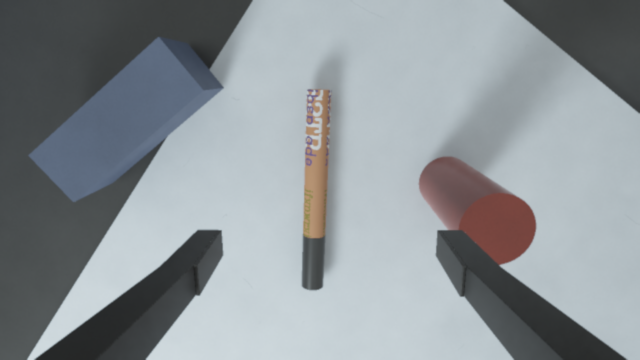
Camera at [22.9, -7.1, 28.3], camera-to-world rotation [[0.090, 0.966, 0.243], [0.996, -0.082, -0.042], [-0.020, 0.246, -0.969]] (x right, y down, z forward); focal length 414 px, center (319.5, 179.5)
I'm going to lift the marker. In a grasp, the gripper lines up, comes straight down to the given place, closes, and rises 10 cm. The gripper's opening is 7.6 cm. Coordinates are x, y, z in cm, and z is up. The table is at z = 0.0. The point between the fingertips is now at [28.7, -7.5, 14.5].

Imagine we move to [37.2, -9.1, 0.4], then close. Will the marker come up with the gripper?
Yes.

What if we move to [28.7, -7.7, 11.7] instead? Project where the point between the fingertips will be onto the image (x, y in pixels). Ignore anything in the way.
[324, 216]

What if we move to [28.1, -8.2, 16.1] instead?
[305, 245]

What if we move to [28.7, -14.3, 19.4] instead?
[59, 339]

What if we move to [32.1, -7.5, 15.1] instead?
[336, 334]

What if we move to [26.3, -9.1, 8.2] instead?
[293, 149]

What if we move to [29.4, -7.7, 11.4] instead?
[326, 229]

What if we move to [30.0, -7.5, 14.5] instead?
[331, 275]
